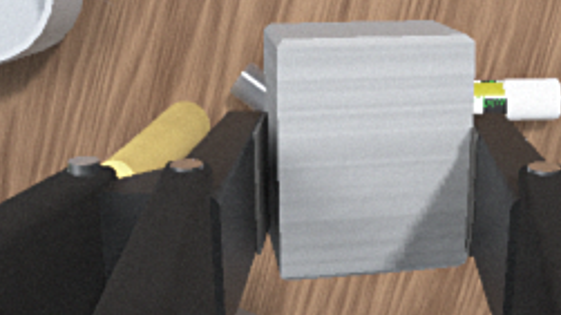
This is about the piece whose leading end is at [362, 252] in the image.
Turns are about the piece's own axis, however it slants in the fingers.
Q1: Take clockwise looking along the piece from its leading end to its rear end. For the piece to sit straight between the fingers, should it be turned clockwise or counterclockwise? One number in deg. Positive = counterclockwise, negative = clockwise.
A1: 12
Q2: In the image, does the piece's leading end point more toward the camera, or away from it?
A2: away
